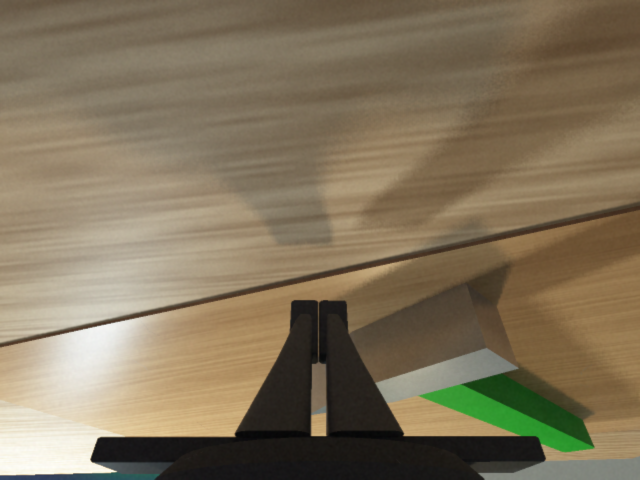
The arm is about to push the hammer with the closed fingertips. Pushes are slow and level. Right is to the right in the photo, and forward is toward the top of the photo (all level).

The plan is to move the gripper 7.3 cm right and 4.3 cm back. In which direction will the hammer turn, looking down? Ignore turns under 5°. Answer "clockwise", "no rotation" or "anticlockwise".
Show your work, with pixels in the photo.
The push goes from (318, 305) to (477, 353).
In the photo, it goes mostly right.
The center of mass is at (422, 365).
The push's line passes above the center of mass.
Pushing right, above the center of mass, turns it clockwise.
Answer: clockwise

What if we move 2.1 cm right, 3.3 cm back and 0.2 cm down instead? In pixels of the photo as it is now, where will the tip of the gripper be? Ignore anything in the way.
(365, 340)

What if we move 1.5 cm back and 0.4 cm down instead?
(318, 315)

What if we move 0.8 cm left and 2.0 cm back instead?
(300, 330)
